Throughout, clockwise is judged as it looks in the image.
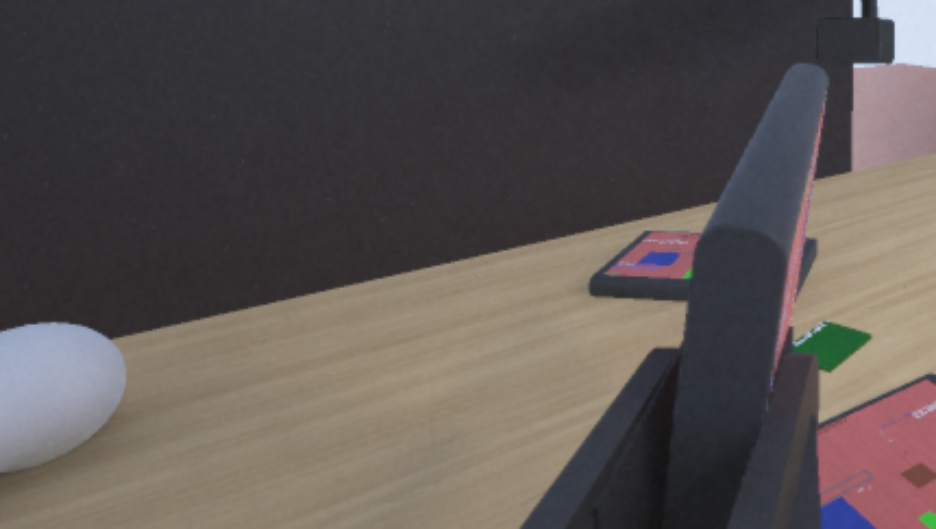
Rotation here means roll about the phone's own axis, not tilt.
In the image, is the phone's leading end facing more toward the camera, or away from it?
Away

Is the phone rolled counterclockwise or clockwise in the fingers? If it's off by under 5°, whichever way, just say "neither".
Clockwise
